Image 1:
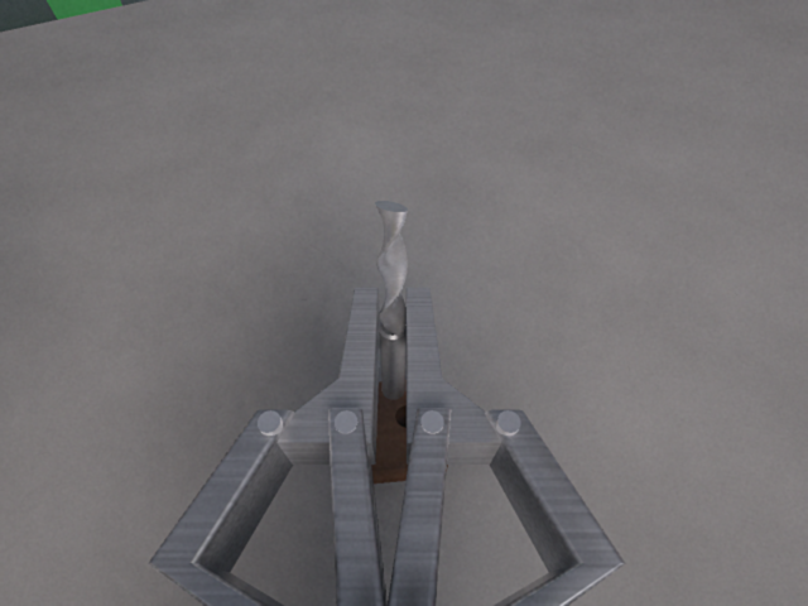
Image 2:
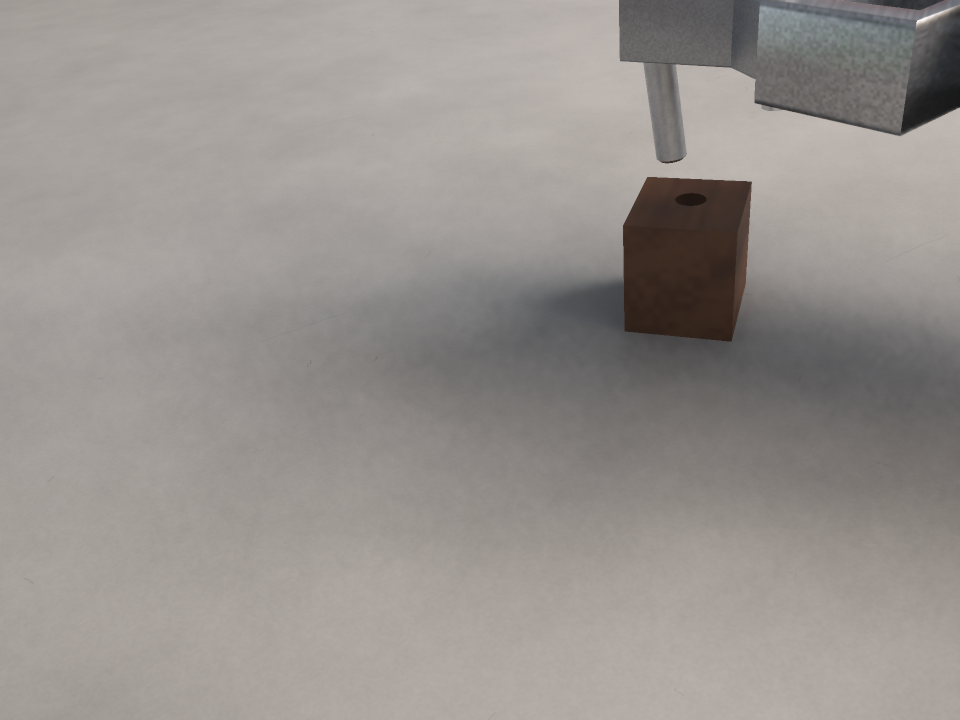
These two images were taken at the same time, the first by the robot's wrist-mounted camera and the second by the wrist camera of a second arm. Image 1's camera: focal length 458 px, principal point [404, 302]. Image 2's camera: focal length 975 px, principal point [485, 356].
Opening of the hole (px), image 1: [406, 416]
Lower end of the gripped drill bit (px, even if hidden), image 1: [393, 390]
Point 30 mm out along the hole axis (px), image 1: [407, 375]
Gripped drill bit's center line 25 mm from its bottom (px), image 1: [392, 340]
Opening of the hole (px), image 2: [690, 199]
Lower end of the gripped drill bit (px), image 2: [671, 158]
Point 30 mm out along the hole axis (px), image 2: [693, 75]
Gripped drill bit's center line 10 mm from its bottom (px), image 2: [666, 117]
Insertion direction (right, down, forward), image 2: [0.09, 0.84, 0.53]
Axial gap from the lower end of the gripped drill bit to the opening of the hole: 0.0116 m
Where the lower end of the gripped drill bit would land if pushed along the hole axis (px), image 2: [671, 204]
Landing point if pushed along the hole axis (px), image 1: [394, 405]

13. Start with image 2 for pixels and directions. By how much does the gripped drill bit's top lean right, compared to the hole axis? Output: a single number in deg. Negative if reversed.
-7.8

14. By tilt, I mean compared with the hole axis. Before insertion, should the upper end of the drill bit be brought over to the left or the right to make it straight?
right

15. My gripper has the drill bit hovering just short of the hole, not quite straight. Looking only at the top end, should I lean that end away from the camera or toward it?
Toward the camera.

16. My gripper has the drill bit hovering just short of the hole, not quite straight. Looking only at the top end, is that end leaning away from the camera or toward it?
Away from the camera.

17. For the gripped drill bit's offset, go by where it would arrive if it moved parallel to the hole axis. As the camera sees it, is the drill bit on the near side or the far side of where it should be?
the near side

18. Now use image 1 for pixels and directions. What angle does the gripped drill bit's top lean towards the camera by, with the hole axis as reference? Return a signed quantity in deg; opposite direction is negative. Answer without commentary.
-8.1

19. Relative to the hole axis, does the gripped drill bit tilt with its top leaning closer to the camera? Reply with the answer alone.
No
